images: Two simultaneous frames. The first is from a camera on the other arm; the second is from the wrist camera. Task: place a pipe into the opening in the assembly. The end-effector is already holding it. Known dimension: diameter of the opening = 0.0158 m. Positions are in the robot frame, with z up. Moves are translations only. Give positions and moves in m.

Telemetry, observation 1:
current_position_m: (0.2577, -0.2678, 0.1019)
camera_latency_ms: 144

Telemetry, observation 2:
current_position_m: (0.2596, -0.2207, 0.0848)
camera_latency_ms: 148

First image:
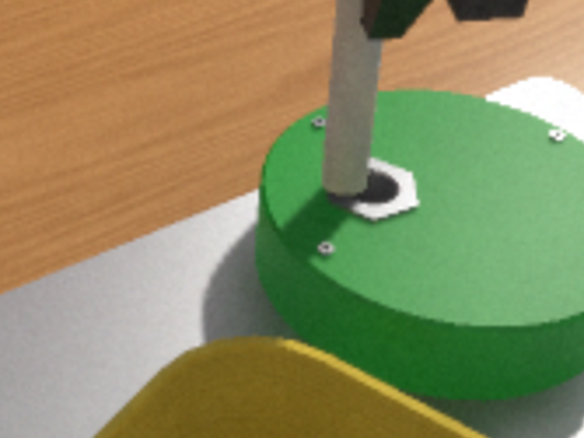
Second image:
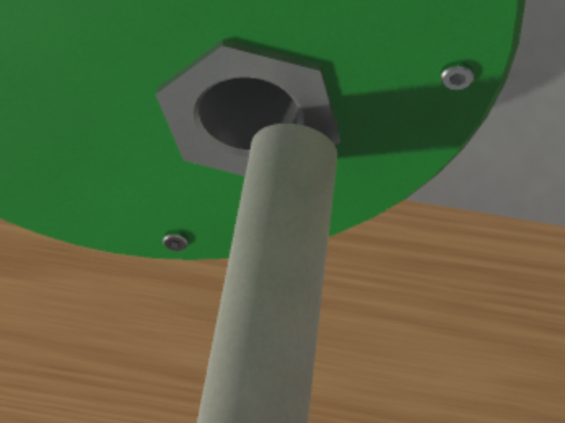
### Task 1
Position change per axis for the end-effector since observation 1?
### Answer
(0.0019, 0.0471, -0.0171)
